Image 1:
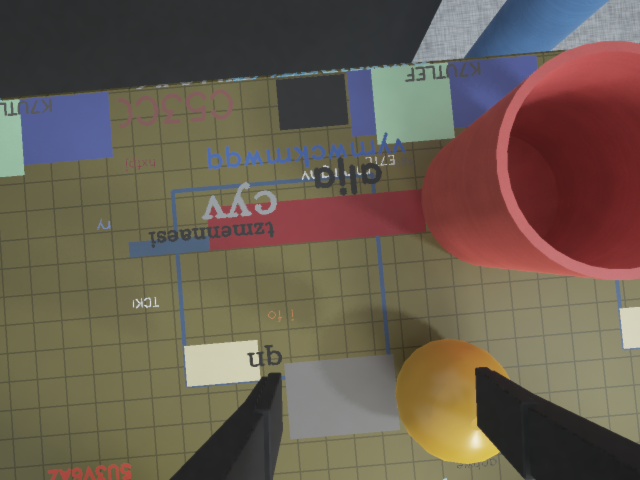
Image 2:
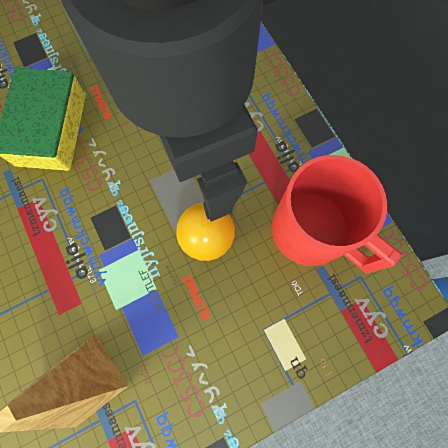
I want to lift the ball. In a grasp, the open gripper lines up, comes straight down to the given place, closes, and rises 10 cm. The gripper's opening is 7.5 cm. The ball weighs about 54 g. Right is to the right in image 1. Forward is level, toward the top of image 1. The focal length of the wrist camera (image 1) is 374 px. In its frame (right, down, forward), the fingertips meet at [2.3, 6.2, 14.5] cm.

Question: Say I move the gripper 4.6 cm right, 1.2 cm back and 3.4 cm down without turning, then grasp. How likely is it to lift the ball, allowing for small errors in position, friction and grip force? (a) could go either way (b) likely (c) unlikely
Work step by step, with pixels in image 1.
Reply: Open fingertips: [386, 398] and [543, 394]
Their height above the table: 3.2 cm
Way in: clear.
The fingers overlap it by 2.3 cm from their tips.
Width at the pads: 5.4 cm
Once gripped, the pads press on it about 10° from head-on.
Weight: about 54 g
Center of mass: [453, 397], 0.2 cm horizontally from the middle of where it's gripped
The pads can hold that.
Answer: b

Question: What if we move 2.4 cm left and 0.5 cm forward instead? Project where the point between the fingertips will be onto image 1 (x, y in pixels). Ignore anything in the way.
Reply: [317, 385]

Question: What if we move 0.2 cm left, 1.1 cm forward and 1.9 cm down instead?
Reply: [366, 355]

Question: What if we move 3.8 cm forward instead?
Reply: [378, 302]

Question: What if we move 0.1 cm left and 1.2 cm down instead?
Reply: [372, 387]

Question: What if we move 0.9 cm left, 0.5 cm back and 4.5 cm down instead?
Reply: [347, 374]

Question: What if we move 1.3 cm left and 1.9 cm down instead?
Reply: [343, 382]

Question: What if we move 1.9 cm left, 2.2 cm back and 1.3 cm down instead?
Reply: [328, 441]
